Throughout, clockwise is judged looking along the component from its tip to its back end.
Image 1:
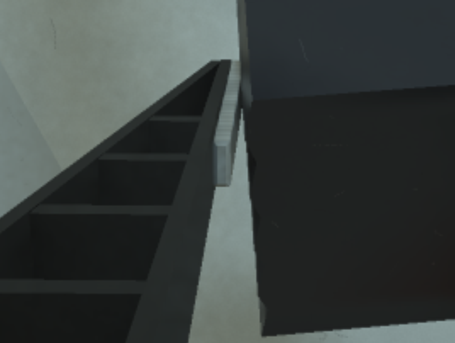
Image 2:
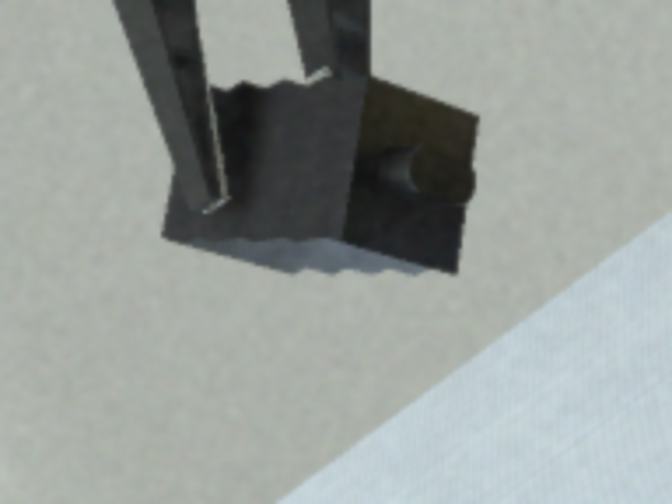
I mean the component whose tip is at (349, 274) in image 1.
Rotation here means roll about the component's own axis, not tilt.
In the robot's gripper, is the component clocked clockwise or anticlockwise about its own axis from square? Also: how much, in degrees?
clockwise, 5 degrees
